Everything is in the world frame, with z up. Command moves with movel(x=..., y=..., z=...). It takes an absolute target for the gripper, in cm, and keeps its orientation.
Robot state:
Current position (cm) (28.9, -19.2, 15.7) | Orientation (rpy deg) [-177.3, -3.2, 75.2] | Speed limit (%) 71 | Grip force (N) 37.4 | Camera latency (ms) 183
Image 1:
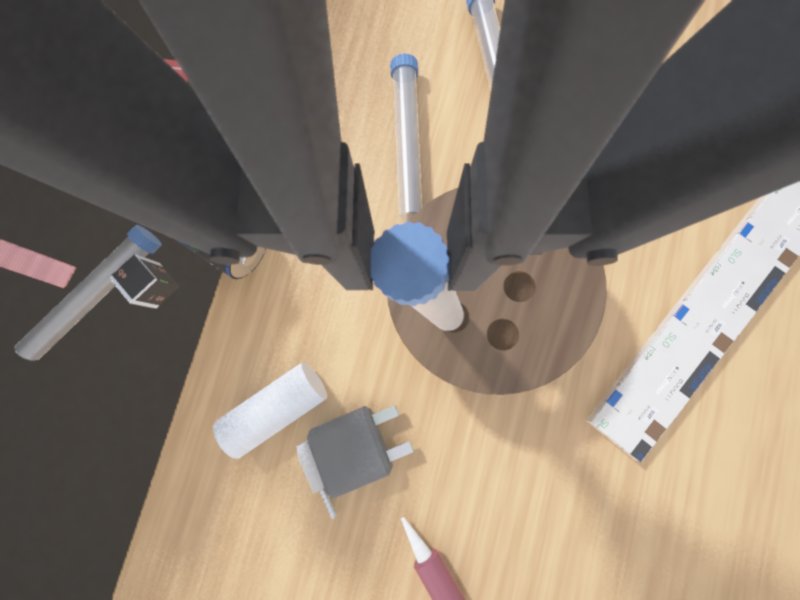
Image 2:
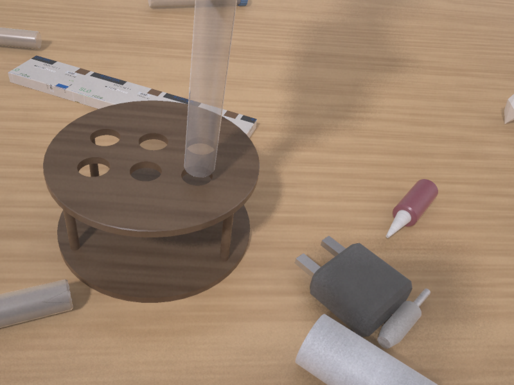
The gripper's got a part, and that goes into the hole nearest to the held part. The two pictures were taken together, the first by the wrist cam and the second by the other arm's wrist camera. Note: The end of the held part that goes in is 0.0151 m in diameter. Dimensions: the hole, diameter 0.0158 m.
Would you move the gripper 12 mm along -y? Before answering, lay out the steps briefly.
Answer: Now at (28.9, -19.2, 15.7)
Move by (0.0, -1.2, 0.0)
x: 28.9 + 0.0 = 28.9
y: -19.2 - 1.2 = -20.4
z: 15.7 + 0.0 = 15.7
Final answer: movel(x=28.9, y=-20.4, z=15.7)
